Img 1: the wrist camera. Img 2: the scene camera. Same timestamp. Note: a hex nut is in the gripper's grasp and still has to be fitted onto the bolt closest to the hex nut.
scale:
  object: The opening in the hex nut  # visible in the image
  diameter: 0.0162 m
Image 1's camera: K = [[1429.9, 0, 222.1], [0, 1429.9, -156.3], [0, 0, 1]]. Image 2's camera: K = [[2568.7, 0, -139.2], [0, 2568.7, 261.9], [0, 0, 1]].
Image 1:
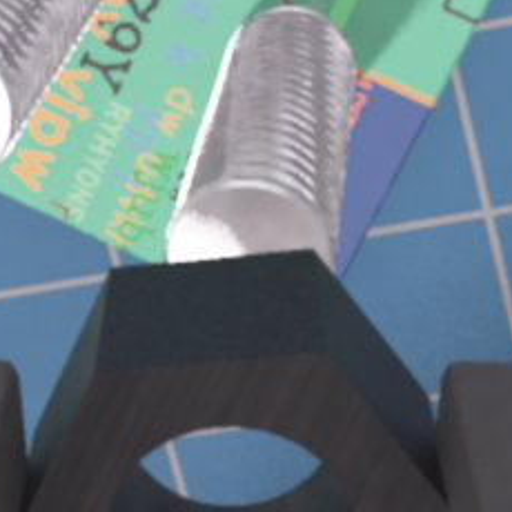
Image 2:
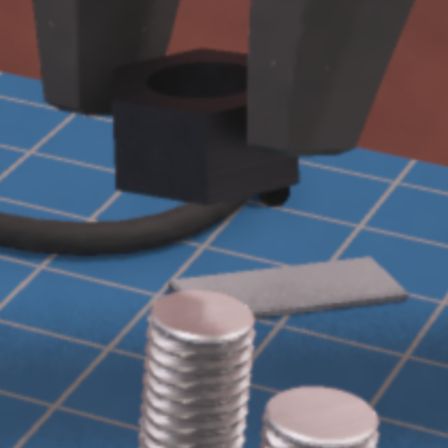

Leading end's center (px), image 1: (230, 410)
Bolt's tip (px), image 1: (248, 260)
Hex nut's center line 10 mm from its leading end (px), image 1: (230, 500)
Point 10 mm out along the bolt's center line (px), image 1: (235, 320)
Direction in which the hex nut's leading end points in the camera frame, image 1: [0.01, -0.22, 0.98]
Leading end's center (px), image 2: (206, 169)
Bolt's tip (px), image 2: (202, 312)
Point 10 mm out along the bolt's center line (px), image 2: (207, 252)
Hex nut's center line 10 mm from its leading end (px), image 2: (204, 103)
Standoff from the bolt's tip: 23 mm
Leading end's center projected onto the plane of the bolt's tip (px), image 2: (193, 311)
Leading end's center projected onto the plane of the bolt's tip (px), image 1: (261, 255)
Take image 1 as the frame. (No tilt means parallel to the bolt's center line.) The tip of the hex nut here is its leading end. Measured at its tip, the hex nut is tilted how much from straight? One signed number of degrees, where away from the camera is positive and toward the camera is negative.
+2°
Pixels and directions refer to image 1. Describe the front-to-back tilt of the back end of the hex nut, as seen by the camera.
Leaning toward the camera
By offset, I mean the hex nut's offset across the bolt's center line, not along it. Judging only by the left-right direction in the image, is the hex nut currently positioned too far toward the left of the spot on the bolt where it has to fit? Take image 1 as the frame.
No
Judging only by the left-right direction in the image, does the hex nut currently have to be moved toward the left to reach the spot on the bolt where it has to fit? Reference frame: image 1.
Yes
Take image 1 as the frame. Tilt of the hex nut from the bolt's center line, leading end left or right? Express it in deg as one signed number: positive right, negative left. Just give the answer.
-7
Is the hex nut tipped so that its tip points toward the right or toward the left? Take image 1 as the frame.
Its tip points toward the left.
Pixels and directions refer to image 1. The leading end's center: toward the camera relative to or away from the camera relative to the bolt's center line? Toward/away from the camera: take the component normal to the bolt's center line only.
Toward
